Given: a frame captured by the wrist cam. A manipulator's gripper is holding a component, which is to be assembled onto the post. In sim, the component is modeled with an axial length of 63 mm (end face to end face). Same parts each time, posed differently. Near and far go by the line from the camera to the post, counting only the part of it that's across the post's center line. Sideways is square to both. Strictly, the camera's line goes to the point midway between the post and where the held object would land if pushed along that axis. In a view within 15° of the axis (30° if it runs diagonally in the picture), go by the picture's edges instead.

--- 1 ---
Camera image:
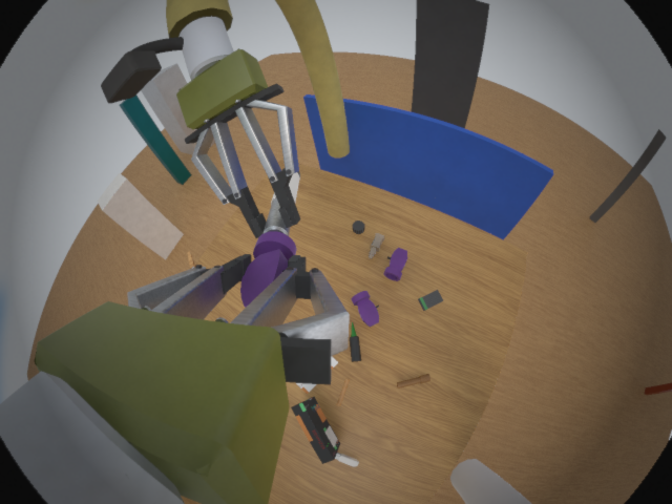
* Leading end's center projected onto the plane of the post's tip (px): (278, 237)

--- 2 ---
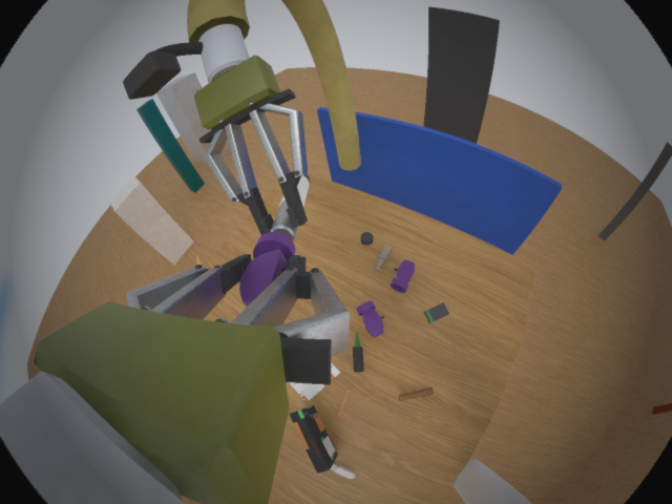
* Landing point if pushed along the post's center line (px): (279, 237)

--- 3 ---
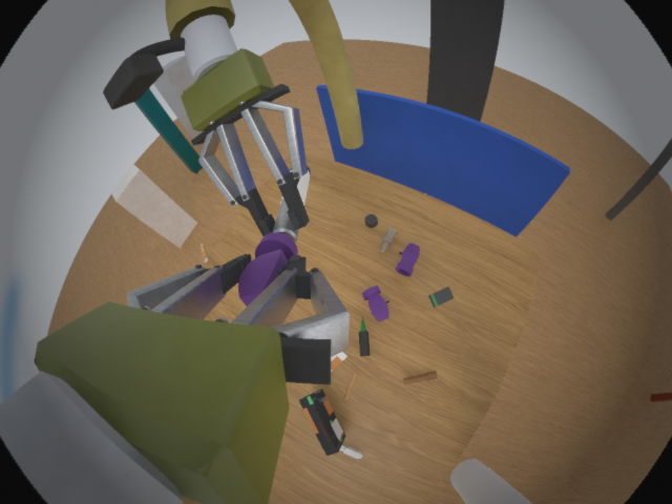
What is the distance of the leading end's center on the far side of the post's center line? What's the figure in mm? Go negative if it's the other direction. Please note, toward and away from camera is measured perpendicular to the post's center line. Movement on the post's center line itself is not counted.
0.9
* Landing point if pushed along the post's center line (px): (280, 239)

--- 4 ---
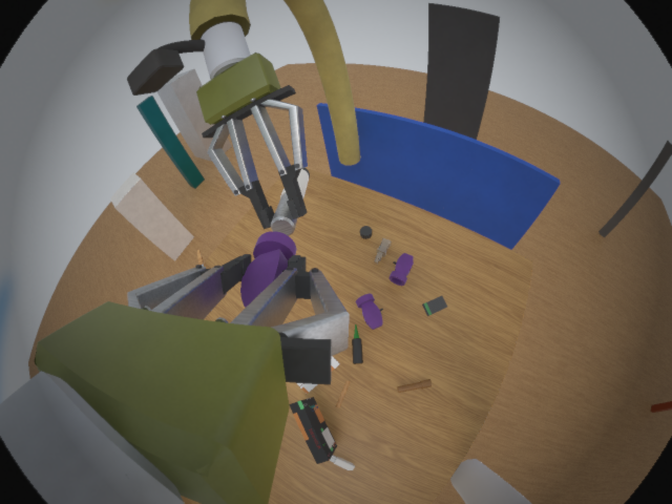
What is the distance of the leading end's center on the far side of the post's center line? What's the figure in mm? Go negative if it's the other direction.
0.0
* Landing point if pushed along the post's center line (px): (282, 228)

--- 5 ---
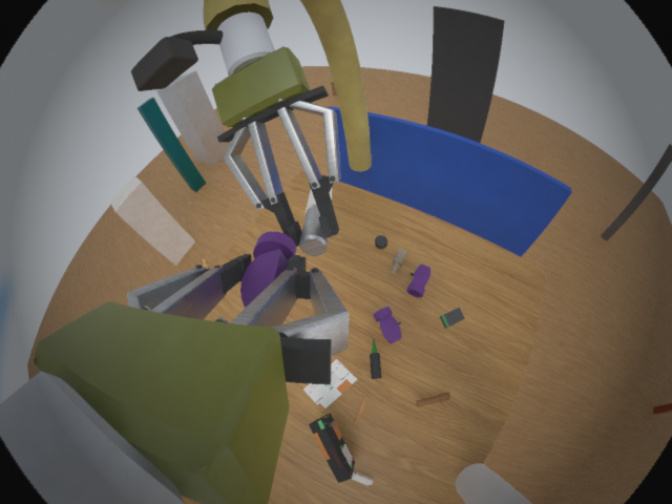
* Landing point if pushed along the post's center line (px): (276, 246)

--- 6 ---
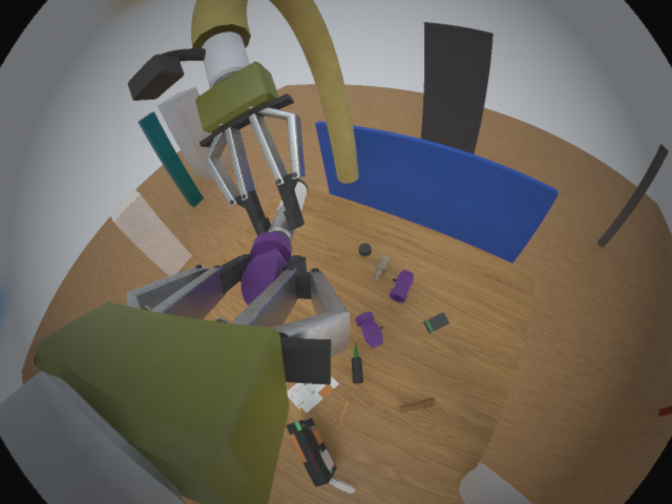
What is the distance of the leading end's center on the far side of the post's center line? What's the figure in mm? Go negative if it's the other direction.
1.3
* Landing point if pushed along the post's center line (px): (275, 239)

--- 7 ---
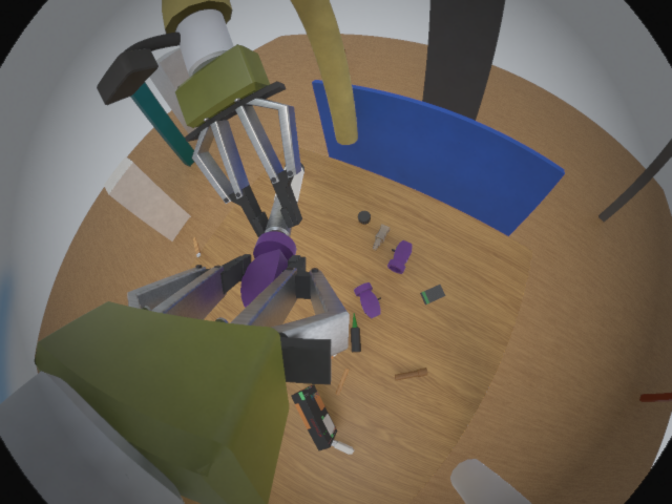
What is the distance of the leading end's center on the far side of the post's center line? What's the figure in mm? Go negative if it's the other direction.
-2.3
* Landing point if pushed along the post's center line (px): (278, 236)

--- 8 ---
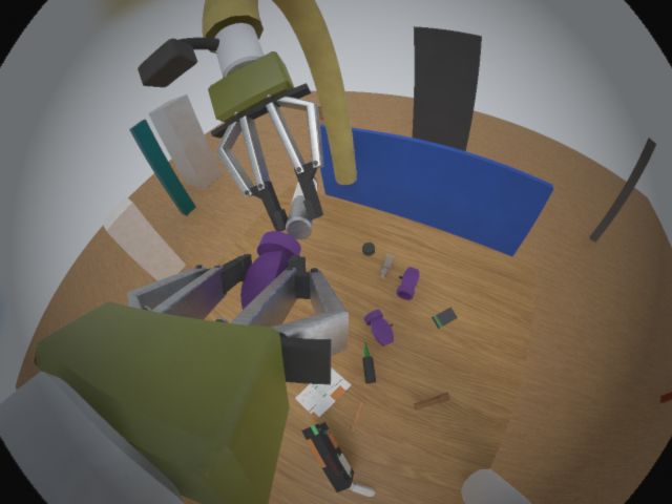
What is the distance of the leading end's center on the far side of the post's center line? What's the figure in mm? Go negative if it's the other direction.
9.2
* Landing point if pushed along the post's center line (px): (283, 235)
